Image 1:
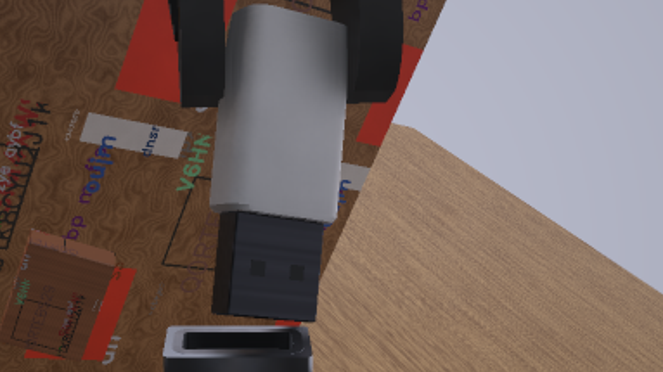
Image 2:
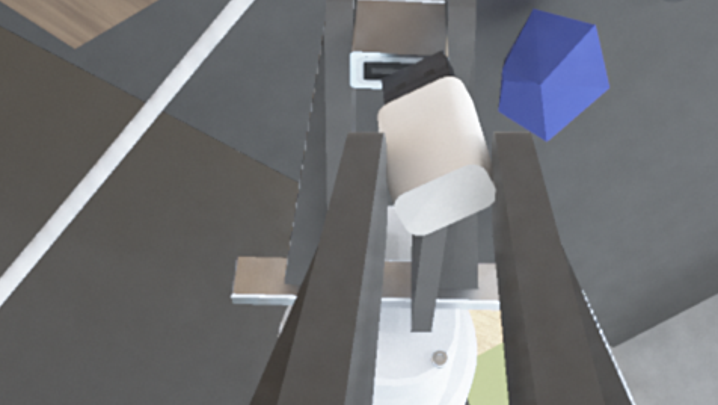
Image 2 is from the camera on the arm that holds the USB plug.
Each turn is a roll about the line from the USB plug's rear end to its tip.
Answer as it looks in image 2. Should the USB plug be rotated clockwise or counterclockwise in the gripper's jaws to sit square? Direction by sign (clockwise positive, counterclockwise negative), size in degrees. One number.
24.3
